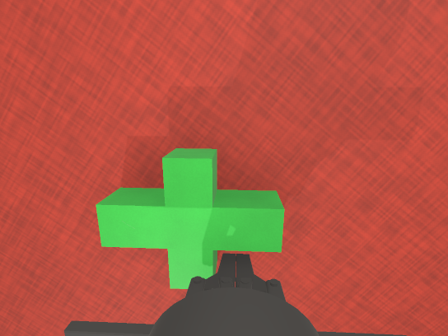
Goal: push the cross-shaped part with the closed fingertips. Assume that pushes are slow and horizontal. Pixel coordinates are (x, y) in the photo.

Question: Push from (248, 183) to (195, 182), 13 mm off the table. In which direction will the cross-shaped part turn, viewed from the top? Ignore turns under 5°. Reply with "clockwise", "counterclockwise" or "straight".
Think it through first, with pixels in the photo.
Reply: In the photo, it goes mostly left.
The center of mass is at (194, 217).
The push's line passes above the center of mass.
Pushing left, above the center of mass, turns it counterclockwise.
Answer: counterclockwise
